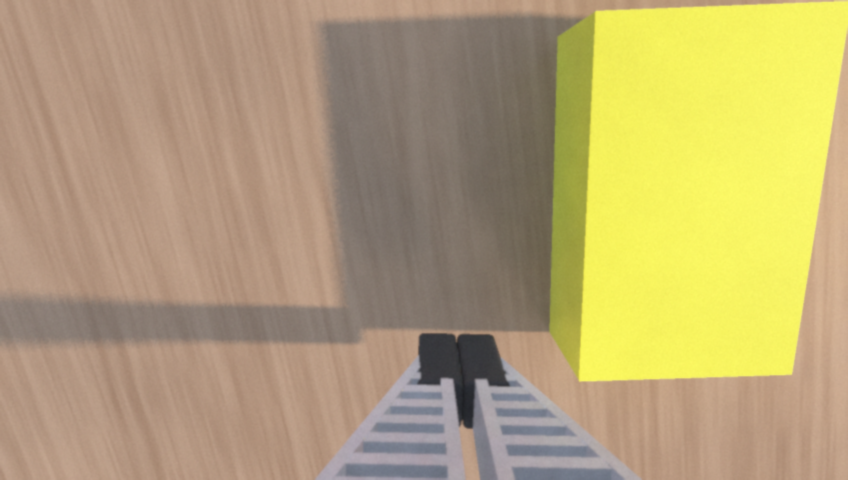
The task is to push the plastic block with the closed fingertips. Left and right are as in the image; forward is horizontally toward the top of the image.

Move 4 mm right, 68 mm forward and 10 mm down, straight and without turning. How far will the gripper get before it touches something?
All the way
